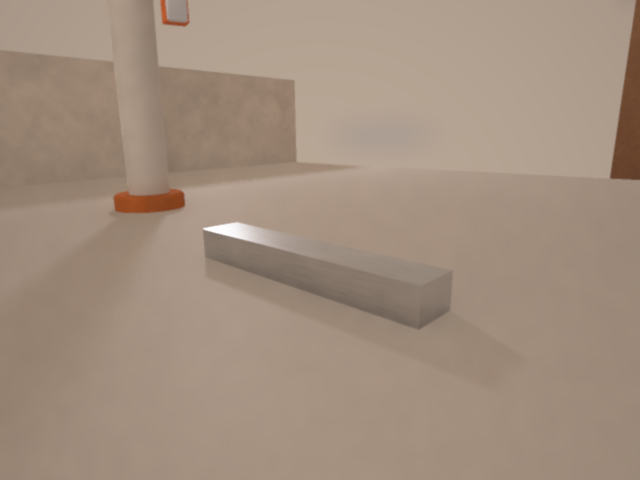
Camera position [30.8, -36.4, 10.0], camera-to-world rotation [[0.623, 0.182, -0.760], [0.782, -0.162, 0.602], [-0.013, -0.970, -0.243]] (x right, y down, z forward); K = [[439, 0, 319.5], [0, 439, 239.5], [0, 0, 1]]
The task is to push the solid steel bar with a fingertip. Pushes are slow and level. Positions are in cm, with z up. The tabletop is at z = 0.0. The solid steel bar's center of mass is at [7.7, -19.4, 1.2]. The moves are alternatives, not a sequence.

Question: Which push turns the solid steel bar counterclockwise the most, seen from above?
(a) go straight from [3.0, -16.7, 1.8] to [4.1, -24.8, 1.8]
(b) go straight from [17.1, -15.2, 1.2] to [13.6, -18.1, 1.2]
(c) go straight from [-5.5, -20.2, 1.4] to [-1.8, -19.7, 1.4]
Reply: (a)

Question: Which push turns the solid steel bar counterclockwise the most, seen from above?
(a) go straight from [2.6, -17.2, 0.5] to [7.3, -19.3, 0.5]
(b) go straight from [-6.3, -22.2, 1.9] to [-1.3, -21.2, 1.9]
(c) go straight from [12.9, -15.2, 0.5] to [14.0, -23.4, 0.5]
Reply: (a)

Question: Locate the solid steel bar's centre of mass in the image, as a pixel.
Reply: [304, 262]

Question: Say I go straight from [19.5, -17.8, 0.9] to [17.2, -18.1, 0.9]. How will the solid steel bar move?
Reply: It slides along with almost no turn.
